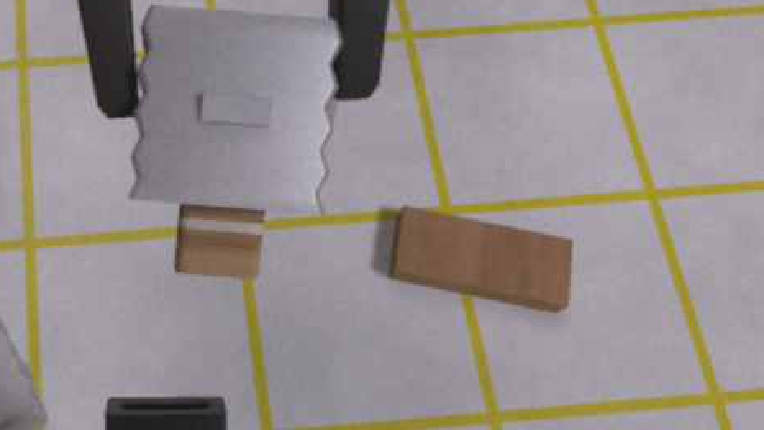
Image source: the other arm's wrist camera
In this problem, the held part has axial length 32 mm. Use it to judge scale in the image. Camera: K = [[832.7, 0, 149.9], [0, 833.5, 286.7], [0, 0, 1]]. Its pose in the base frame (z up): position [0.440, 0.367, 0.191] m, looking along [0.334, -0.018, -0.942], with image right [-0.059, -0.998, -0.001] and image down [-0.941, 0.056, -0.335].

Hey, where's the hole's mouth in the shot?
[165, 405]
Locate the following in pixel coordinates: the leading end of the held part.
[215, 275]
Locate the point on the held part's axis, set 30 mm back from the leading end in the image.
[236, 43]
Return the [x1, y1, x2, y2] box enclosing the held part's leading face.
[176, 271, 256, 279]
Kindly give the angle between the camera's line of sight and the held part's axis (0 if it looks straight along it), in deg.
85°
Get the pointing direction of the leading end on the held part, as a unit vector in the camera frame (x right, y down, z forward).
[-0.08, 0.99, 0.11]
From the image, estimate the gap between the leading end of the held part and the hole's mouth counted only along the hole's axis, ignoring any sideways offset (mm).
16.9 mm
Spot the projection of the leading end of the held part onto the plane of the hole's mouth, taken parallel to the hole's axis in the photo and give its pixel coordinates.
[216, 399]
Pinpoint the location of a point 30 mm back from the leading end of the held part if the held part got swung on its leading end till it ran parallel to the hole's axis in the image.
[214, 41]
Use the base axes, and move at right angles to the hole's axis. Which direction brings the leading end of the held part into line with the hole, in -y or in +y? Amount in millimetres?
+y, 7.0 mm
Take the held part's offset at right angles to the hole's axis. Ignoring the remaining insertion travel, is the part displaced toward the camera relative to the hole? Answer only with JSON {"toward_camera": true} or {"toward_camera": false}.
{"toward_camera": false}
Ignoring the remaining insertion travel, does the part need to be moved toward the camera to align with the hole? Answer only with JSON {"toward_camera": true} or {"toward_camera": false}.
{"toward_camera": true}
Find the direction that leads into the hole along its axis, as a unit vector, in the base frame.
[-0.88, 0.04, -0.47]
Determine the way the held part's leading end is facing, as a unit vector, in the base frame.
[-0.89, 0.13, -0.43]
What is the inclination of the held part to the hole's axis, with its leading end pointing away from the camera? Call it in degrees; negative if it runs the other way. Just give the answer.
-3
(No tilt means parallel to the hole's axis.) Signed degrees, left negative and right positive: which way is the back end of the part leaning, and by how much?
+6°
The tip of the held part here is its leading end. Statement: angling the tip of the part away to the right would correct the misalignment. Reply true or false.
true
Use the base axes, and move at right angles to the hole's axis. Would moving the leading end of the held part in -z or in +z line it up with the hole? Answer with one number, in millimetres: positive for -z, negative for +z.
-2.1
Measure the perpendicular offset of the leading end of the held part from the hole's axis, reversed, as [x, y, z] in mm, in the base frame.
[-0.8, 7.0, 2.1]
